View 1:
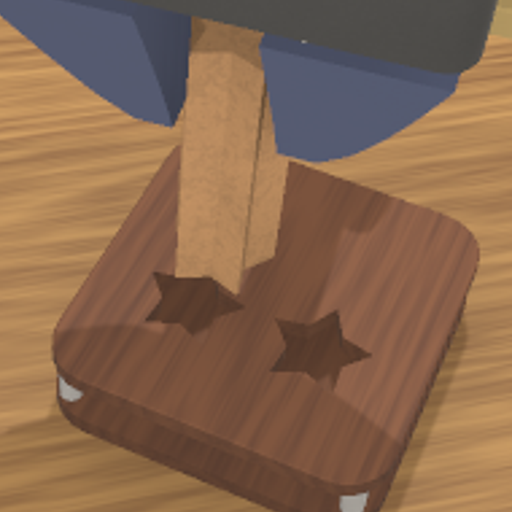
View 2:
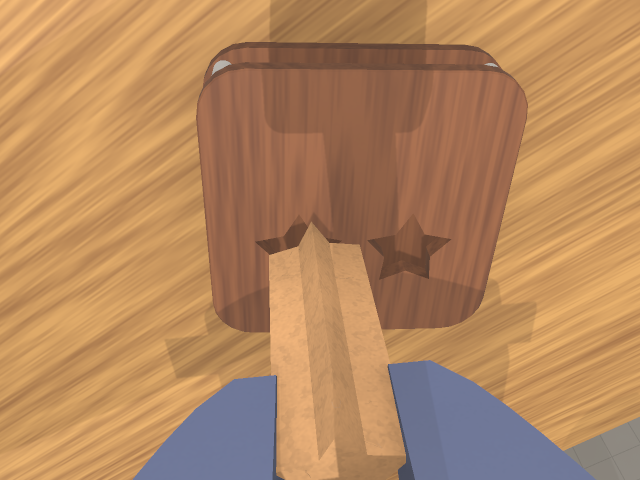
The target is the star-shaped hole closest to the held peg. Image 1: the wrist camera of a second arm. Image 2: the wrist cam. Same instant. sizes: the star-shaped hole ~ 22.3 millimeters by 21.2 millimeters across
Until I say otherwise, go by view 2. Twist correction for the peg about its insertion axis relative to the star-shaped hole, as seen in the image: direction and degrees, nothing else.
clockwise 6.4°

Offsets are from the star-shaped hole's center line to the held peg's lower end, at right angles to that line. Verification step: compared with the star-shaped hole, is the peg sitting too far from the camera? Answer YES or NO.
NO

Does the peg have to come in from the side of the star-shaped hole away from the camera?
No

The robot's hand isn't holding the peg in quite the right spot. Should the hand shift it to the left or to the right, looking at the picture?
It should shift it to the left.

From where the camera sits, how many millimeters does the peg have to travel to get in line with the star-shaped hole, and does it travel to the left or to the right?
4 mm, to the left

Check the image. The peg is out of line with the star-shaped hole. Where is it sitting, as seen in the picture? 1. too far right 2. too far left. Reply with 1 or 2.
1

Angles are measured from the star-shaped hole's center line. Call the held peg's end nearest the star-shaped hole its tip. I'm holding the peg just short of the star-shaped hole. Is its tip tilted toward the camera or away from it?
Away from the camera.
